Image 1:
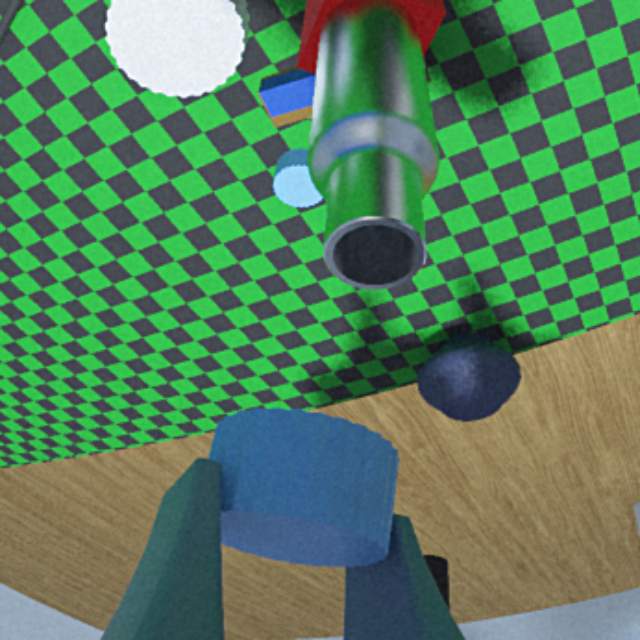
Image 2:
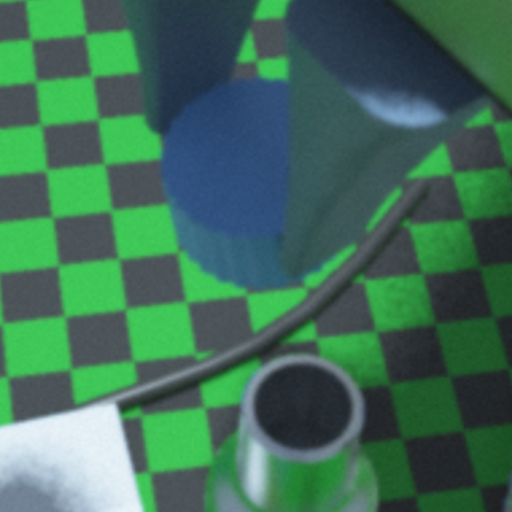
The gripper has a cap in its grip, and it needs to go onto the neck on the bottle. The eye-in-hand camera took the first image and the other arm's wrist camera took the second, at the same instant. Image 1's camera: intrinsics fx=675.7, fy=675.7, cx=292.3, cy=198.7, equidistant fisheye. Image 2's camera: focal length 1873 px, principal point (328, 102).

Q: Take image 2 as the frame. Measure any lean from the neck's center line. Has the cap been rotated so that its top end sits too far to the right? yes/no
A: no
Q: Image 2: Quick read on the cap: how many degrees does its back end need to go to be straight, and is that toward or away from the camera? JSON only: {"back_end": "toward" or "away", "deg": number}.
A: {"back_end": "away", "deg": 5}
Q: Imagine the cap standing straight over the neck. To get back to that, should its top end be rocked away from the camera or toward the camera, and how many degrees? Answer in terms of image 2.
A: Away from the camera, 5 degrees.
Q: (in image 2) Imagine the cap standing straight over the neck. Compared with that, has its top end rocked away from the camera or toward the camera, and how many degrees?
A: Toward the camera, 5 degrees.
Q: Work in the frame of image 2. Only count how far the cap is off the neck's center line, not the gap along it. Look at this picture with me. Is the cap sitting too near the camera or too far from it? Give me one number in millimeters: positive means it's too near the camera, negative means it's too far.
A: -6 mm
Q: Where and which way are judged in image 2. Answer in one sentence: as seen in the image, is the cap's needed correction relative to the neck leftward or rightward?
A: Its needed correction is rightward.
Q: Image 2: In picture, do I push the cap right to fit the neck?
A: Yes
